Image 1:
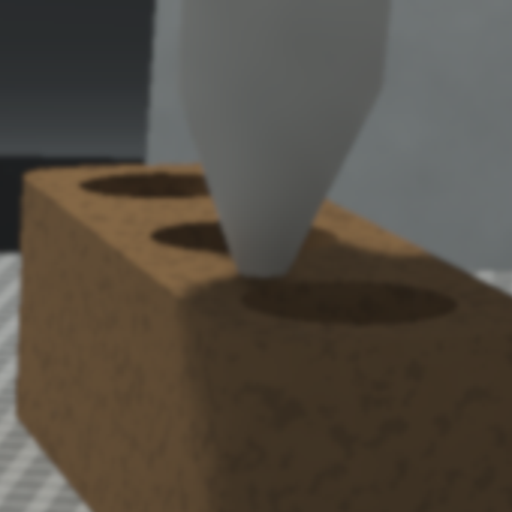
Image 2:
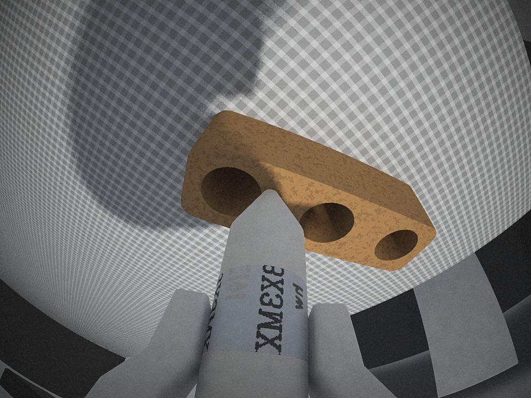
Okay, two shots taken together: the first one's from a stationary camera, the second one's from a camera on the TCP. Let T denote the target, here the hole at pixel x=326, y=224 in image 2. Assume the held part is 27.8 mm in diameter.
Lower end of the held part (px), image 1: (262, 271)
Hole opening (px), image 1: (242, 236)
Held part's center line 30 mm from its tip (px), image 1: (281, 50)
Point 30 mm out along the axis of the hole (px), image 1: (259, 33)
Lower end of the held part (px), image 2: (270, 195)
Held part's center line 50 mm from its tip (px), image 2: (261, 297)
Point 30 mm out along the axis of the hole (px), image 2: (334, 274)
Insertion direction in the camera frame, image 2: [0.07, -0.63, 0.77]
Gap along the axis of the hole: 1 mm
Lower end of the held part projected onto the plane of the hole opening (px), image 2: (270, 193)
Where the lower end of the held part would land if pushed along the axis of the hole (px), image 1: (261, 279)
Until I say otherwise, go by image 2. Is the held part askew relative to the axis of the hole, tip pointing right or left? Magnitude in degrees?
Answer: 0°
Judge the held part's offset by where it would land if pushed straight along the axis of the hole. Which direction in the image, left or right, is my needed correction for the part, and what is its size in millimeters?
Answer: Right, 26 mm
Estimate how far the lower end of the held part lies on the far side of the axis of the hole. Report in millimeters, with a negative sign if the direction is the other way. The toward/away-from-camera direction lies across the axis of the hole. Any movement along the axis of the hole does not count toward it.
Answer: -22
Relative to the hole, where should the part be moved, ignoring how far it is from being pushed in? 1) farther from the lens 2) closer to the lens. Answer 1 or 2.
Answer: 1
